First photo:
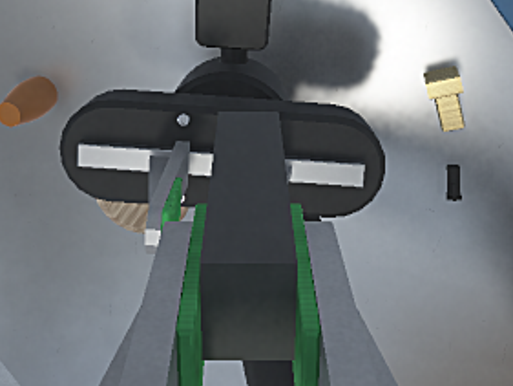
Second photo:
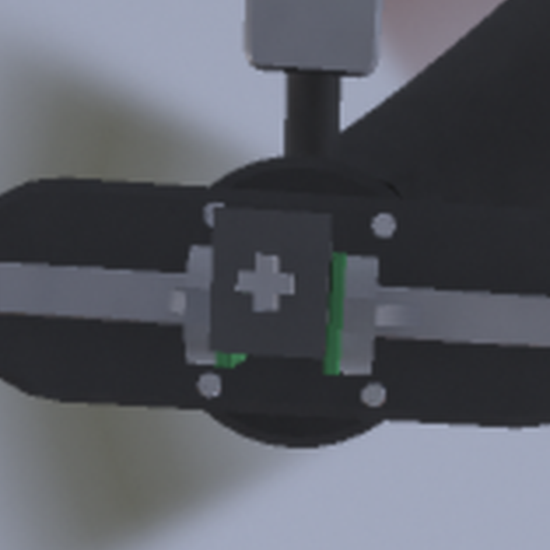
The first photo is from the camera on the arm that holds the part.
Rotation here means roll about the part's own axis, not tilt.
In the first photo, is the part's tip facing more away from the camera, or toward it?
away
